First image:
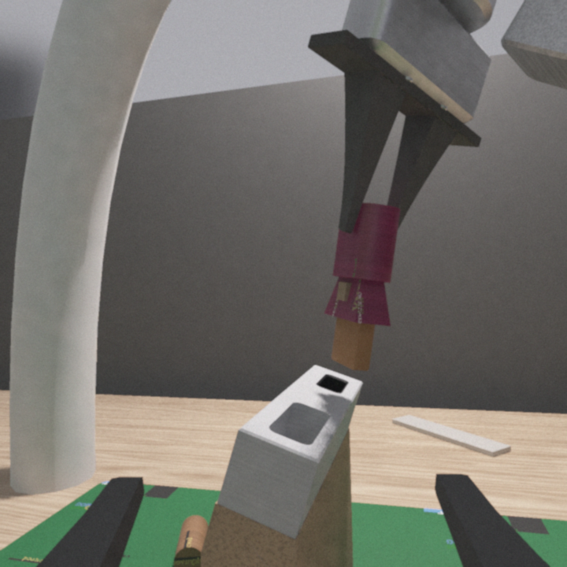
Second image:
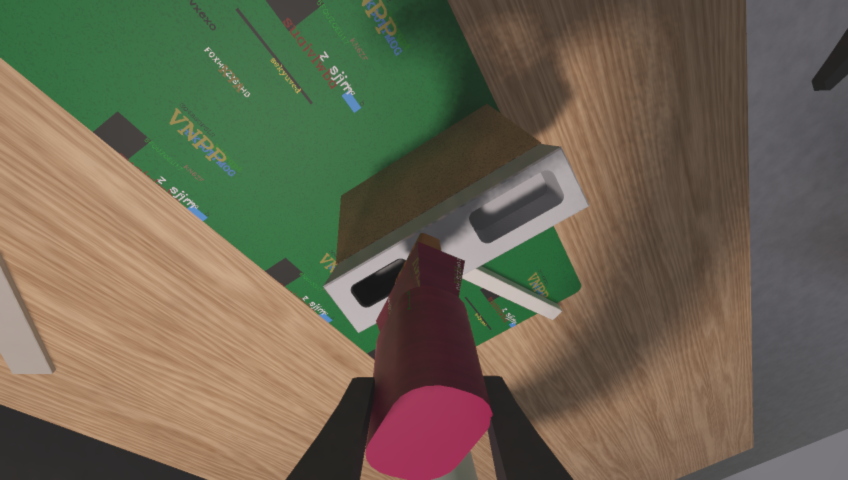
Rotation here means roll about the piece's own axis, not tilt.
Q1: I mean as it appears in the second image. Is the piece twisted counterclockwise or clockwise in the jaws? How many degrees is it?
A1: 26° clockwise
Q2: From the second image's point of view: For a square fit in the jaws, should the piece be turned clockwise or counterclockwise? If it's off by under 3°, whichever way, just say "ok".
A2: Counterclockwise
